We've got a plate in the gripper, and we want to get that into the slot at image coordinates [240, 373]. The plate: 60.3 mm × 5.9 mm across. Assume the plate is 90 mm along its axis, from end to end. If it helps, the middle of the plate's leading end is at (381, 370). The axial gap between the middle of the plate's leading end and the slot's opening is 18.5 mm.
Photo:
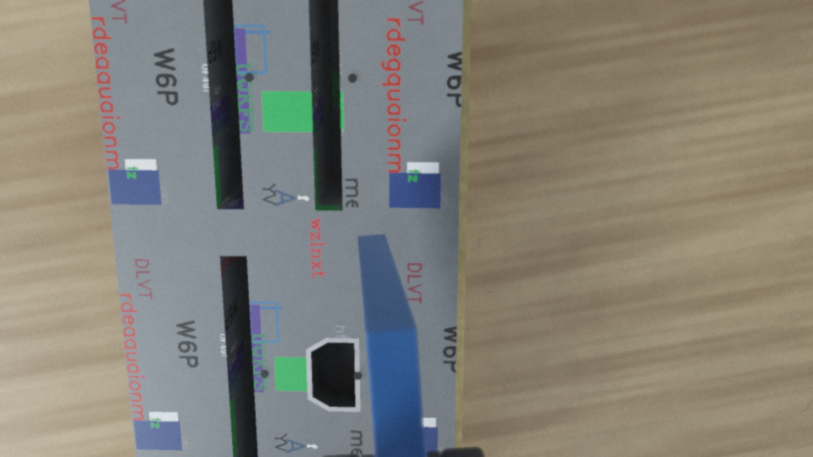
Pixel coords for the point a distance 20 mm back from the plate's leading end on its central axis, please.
(385, 397)
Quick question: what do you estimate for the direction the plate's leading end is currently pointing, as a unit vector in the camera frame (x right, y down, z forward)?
[-0.07, -0.12, 0.99]
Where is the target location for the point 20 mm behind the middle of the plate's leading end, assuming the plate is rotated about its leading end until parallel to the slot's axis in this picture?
(374, 415)
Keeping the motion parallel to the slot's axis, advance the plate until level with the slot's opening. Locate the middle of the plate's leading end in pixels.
(387, 335)
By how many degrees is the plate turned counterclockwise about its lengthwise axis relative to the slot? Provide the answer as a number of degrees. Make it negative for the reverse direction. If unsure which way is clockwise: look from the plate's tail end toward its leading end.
4.0
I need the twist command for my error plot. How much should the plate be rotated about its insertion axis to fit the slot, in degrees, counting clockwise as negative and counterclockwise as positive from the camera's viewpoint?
-4.0°
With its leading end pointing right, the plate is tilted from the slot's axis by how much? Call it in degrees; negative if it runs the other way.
-2.6
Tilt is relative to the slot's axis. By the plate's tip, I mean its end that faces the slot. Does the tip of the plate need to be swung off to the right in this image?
Yes.
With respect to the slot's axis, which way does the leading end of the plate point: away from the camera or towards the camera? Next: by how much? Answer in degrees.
12.0° away
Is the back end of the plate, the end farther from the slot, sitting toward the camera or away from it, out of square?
Toward the camera
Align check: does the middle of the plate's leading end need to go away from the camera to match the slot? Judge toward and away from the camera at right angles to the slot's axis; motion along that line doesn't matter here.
yes
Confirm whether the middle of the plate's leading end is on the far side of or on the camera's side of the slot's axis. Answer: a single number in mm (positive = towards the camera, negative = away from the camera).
21.7
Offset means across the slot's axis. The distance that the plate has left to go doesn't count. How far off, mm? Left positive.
-30.8 mm
